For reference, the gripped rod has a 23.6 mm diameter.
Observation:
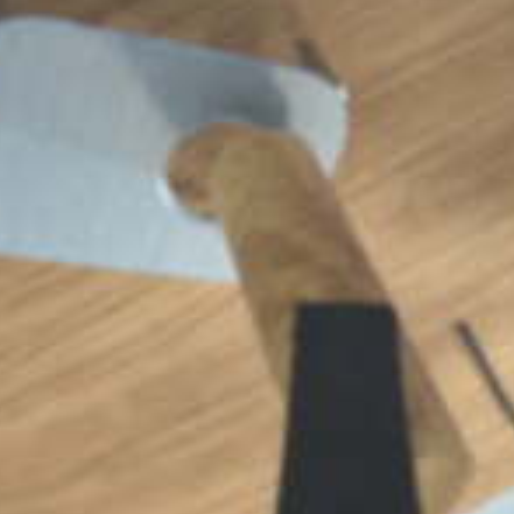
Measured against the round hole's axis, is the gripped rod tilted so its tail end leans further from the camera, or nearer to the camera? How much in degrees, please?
0 deg
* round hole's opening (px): (221, 173)
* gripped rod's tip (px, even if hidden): (261, 172)
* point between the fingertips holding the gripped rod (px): (341, 372)
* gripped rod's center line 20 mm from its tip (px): (284, 227)
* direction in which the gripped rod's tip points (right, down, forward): [-0.30, -0.55, 0.78]
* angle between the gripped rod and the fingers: 17 deg
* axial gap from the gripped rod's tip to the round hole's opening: 6.8 mm
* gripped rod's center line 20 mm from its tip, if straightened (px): (284, 227)
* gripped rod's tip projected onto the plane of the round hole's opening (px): (254, 155)
